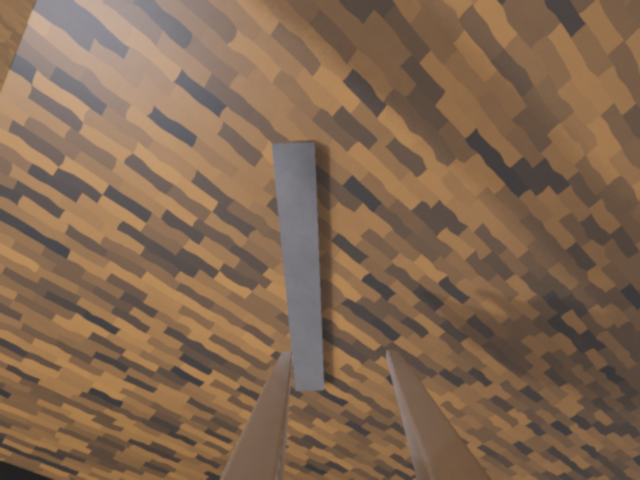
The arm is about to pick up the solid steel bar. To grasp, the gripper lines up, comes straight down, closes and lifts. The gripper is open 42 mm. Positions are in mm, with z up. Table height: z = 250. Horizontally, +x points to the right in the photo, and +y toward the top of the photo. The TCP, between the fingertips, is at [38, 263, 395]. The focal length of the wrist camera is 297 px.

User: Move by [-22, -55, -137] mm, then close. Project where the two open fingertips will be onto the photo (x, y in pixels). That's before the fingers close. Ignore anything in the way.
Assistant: [280, 287] and [325, 287]

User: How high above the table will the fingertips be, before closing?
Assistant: 8 mm

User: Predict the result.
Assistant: It's held firmly, and lifts cleanly.

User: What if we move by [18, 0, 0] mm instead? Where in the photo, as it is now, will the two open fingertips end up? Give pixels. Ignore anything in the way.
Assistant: [331, 354] and [425, 353]
